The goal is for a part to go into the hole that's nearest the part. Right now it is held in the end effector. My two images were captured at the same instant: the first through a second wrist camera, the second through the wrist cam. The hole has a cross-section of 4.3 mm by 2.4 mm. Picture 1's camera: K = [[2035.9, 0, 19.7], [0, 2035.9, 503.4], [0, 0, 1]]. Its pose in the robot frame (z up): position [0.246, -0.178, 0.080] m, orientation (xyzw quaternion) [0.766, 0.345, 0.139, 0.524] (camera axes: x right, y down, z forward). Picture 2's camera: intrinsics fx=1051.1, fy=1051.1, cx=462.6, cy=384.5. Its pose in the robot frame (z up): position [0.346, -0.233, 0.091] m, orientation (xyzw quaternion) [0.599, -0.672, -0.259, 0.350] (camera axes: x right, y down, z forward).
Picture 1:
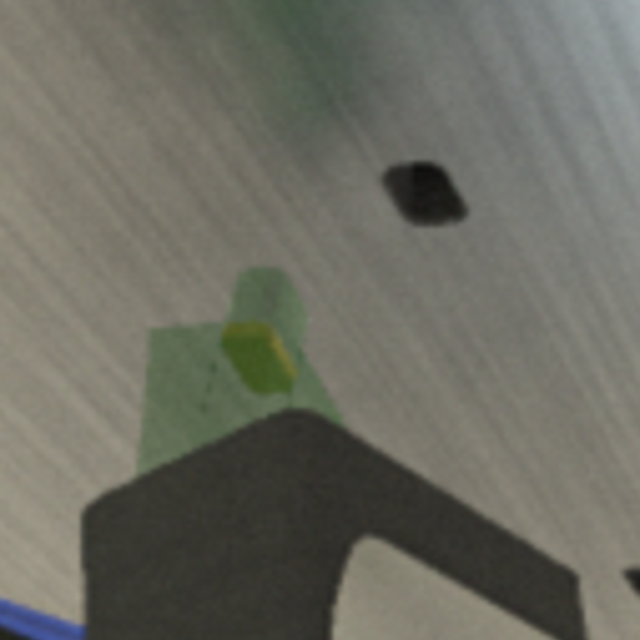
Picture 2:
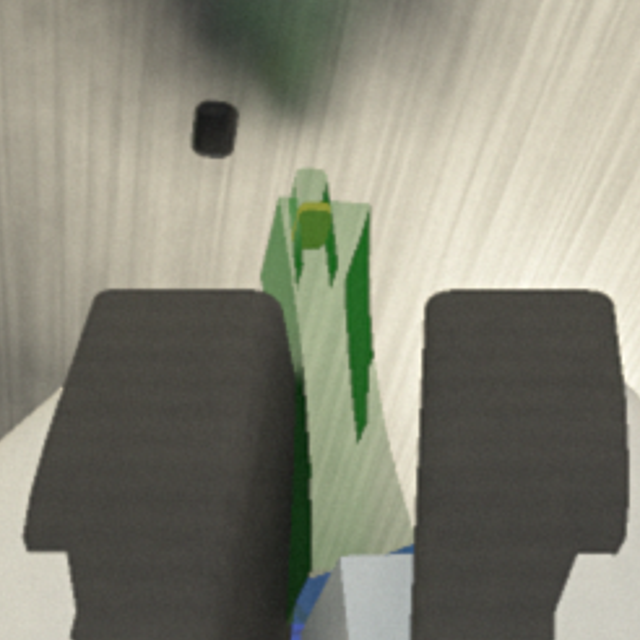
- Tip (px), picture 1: (273, 295)
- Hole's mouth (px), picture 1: (424, 195)
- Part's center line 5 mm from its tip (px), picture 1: (250, 391)
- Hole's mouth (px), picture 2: (214, 130)
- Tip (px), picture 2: (307, 188)
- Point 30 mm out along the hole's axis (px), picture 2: (222, 503)
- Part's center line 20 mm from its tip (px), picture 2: (336, 451)
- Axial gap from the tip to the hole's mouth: 4.3 mm
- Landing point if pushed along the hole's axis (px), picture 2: (303, 148)
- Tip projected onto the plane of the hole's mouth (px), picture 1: (283, 210)

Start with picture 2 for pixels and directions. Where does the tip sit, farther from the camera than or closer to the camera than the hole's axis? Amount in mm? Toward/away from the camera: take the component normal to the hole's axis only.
1.7 mm farther

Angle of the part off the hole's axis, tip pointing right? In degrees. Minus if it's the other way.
-0.8

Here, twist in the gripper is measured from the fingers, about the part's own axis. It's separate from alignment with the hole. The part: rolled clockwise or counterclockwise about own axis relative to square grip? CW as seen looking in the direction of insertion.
Clockwise

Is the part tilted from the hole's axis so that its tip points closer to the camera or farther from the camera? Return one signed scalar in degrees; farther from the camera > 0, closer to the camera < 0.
-8.4

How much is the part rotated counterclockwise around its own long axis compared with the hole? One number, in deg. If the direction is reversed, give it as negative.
-0.1

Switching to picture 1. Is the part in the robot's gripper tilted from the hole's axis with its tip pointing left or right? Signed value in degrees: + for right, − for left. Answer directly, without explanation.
5.3

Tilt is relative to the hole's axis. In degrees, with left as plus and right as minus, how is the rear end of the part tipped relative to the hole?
+5.3°

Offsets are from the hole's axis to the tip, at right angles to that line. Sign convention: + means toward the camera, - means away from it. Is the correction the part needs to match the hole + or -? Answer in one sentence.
The correction is +.
